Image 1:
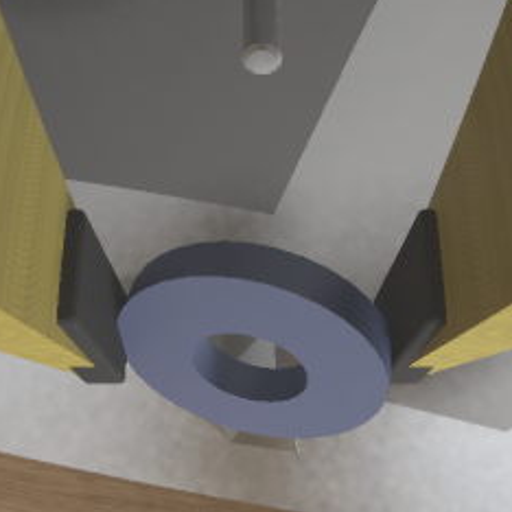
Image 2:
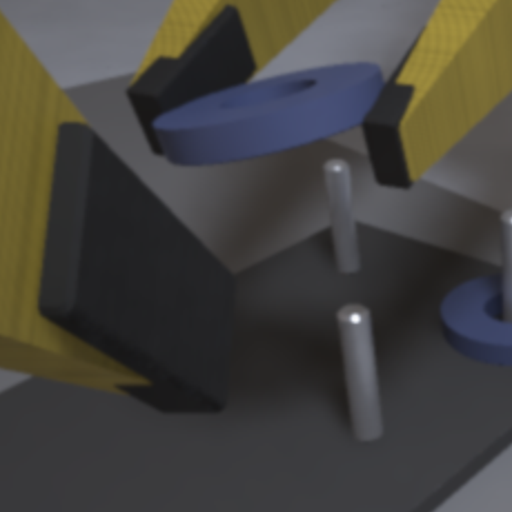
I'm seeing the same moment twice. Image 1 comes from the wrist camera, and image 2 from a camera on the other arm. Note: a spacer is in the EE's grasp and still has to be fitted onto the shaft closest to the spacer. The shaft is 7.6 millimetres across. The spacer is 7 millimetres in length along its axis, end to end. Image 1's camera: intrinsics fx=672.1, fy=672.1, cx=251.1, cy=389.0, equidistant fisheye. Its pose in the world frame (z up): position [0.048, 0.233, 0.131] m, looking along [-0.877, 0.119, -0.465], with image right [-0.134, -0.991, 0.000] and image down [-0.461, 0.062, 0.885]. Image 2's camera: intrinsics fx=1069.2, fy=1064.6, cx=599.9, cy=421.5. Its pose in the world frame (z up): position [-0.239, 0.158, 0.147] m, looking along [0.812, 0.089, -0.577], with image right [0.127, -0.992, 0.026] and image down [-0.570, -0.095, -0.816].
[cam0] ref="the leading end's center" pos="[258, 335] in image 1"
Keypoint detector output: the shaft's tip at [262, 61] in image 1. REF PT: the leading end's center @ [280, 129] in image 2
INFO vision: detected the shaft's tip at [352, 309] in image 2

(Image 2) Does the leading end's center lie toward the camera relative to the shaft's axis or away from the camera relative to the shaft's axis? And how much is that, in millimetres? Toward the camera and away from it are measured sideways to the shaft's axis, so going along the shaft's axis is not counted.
toward, 15 mm

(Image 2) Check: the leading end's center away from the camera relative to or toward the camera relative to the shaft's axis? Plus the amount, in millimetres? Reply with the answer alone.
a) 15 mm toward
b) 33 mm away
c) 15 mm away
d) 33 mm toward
a

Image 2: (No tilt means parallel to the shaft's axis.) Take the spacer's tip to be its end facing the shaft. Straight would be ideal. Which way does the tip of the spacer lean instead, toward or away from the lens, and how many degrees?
Toward the lens, 9.3°

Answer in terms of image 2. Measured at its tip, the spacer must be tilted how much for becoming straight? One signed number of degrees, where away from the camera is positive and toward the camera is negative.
+9.3°

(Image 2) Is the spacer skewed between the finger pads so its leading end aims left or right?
right
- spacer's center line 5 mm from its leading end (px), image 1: [251, 360]
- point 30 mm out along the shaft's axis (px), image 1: [264, 167]
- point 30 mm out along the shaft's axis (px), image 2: [338, 190]
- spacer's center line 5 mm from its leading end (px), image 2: [271, 103]
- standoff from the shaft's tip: 50 mm
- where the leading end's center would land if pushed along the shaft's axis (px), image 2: [313, 347]
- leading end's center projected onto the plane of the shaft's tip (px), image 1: [257, 133]

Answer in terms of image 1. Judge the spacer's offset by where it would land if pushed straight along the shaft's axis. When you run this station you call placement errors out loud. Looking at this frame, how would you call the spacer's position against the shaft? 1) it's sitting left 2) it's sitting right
1

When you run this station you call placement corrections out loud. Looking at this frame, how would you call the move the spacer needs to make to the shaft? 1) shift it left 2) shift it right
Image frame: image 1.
2
